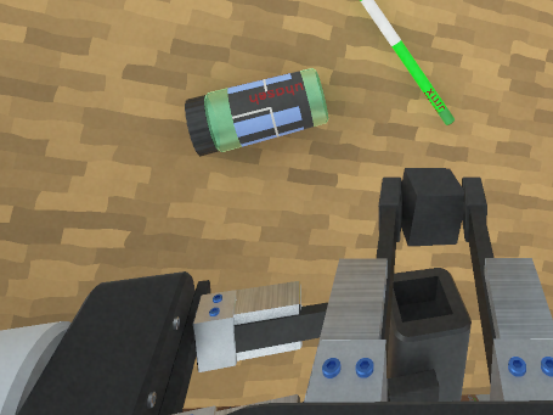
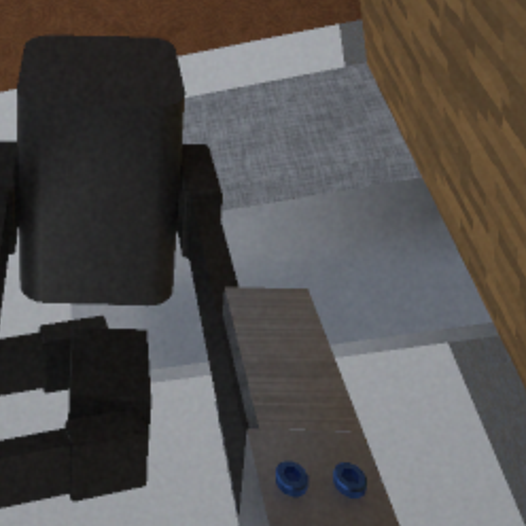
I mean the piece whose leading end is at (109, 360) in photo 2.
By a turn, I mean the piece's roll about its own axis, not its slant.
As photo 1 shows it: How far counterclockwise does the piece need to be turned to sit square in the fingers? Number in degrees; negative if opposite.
-16
